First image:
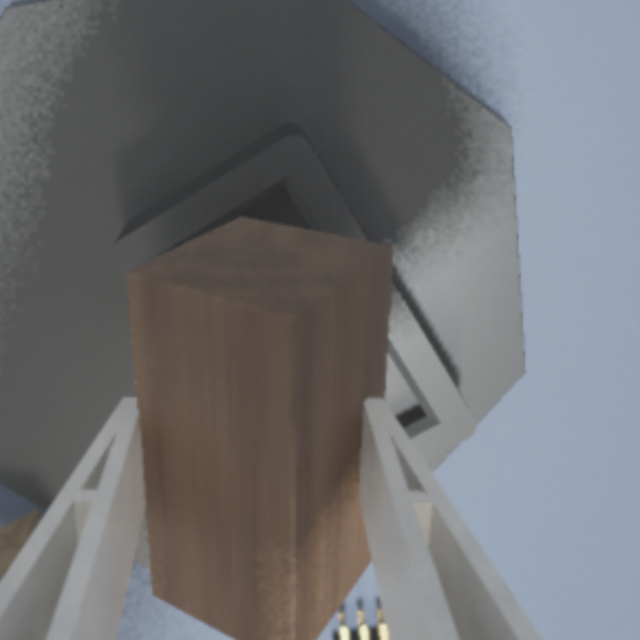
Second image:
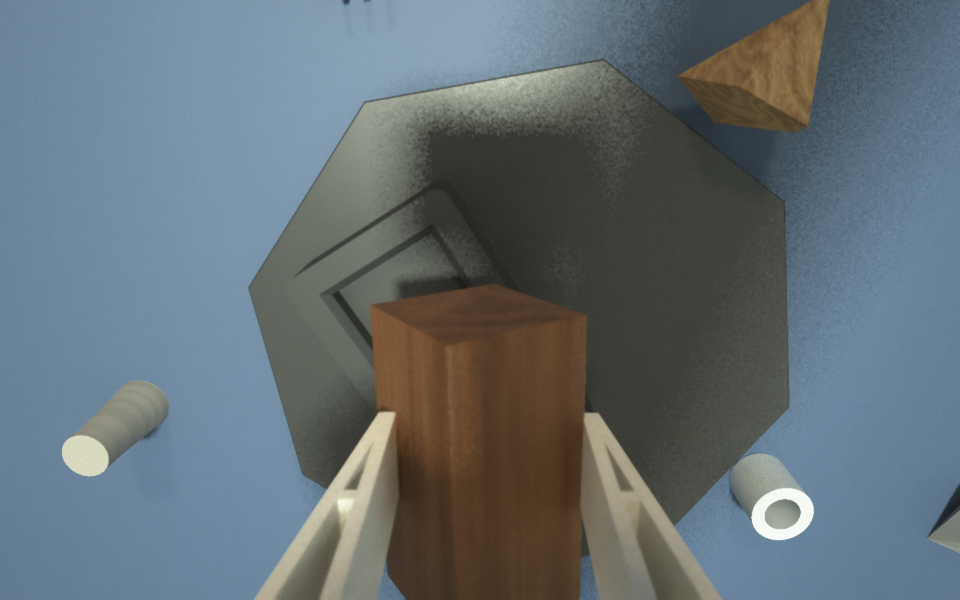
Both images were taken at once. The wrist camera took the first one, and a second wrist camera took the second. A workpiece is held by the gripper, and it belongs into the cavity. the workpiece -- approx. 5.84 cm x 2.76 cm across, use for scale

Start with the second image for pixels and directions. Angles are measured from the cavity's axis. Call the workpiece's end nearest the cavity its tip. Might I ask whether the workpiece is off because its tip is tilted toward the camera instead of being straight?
No

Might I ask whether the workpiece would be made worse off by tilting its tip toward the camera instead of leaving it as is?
No

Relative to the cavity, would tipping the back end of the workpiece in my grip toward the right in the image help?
No

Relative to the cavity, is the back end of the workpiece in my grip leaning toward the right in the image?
Yes

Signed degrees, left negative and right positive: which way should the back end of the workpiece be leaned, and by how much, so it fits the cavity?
-32°

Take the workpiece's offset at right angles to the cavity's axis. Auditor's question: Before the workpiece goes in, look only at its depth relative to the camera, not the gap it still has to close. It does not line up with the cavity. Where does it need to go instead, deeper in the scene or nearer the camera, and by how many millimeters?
Nearer the camera, 3.1 mm

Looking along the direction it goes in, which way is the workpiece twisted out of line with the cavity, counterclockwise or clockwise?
It's twisted 32° clockwise out of line.
